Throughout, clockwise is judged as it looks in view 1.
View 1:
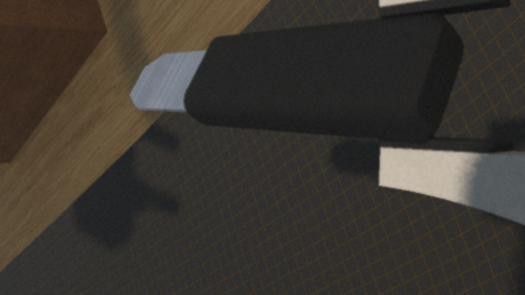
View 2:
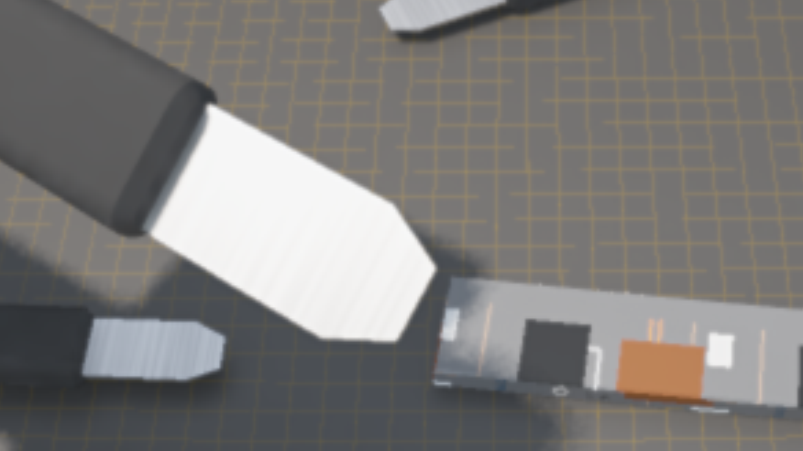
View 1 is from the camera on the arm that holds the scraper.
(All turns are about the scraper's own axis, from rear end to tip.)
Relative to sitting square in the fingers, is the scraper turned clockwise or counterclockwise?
Clockwise
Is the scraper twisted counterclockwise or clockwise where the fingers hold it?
Clockwise
